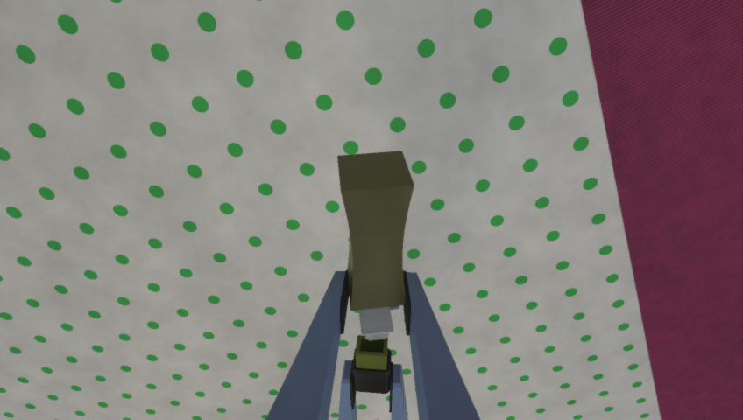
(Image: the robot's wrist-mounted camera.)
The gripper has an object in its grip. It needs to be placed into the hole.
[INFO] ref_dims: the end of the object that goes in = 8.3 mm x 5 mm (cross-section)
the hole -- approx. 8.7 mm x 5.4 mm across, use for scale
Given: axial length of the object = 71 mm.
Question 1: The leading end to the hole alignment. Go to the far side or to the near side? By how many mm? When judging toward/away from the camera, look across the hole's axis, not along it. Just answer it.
0.1 mm to the far side
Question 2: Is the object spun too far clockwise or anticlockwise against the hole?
anticlockwise
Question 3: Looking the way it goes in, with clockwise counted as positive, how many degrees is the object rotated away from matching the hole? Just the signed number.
-12
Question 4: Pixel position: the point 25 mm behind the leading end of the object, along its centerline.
[375, 291]
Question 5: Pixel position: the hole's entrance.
[371, 345]
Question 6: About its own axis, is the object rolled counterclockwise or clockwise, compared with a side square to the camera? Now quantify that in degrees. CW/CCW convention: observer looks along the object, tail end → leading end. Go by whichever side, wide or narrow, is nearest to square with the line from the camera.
6 deg counterclockwise
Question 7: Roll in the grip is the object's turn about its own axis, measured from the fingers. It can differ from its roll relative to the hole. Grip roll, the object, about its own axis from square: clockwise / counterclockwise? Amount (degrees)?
8 deg counterclockwise
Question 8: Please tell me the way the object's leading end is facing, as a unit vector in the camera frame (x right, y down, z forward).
[0.02, 0.78, 0.62]
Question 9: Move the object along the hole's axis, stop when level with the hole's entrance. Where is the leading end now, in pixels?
[376, 345]
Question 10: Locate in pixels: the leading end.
[376, 336]
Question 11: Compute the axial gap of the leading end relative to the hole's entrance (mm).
5.6
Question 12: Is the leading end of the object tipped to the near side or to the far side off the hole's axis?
Far side
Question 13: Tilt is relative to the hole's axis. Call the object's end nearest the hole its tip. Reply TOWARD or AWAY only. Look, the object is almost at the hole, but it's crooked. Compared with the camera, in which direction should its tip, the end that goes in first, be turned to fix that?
TOWARD
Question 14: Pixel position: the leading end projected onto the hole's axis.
[371, 335]
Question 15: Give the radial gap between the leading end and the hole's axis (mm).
1.8
